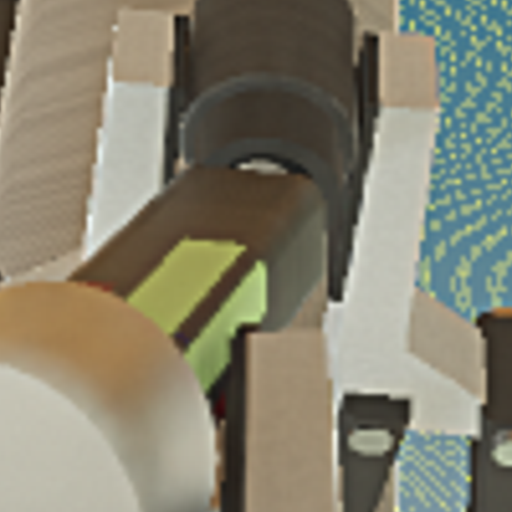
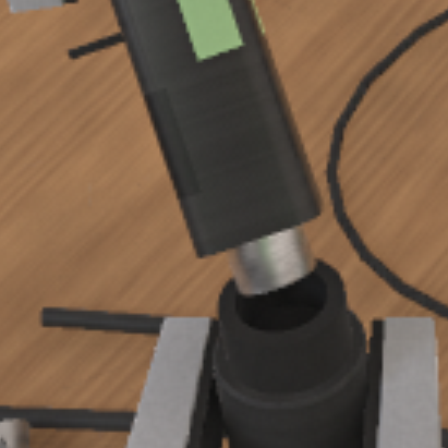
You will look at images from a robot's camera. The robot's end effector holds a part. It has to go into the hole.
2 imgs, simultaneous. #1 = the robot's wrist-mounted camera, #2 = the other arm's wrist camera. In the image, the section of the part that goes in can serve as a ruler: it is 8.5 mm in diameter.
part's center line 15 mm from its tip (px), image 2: [230, 139]
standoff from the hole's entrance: 2 mm
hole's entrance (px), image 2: [281, 297]
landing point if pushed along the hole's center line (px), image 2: [280, 294]
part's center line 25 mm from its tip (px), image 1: [177, 308]
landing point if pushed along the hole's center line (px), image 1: [265, 191]
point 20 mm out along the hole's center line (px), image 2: [254, 136]

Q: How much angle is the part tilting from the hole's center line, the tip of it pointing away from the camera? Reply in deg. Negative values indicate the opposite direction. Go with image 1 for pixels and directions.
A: 25

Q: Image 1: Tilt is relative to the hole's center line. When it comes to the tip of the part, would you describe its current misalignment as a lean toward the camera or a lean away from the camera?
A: Away
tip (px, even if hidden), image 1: [264, 208]
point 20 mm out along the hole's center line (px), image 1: [258, 376]
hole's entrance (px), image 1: [266, 196]

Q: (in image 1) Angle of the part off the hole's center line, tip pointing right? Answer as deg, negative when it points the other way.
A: 14

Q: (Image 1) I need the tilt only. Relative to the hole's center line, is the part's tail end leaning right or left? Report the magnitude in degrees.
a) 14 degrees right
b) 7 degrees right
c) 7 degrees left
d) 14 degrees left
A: d
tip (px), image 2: [278, 278]
